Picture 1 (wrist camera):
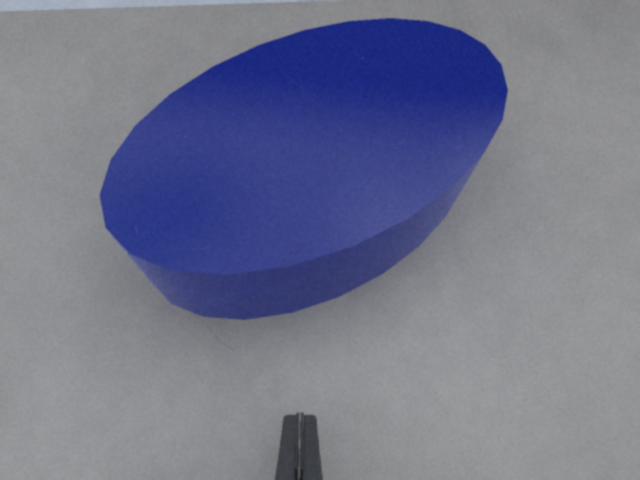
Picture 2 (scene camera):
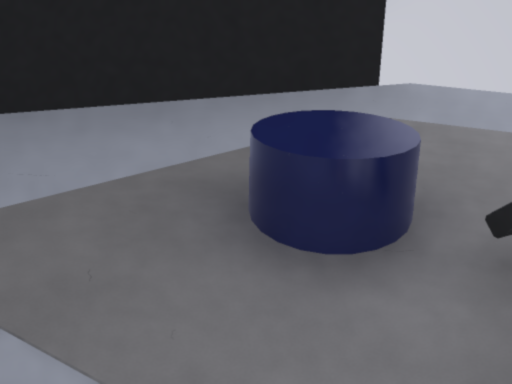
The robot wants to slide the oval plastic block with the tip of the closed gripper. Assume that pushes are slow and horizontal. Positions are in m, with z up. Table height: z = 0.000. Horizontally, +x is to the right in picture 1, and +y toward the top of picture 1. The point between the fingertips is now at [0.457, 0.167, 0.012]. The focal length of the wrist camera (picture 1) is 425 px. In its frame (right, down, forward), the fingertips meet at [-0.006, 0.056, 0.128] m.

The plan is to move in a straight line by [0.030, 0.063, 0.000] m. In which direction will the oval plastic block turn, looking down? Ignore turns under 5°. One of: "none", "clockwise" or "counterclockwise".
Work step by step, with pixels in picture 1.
The push goes from [299, 424] to [383, 241].
In picture 1, it goes mostly up.
The center of mass is at [321, 161]. Projected to the push's height, it's at [320, 175].
The push's line passes right of the center of mass.
Pushing up, right of the center of mass, turns it counterclockwise.
Answer: counterclockwise
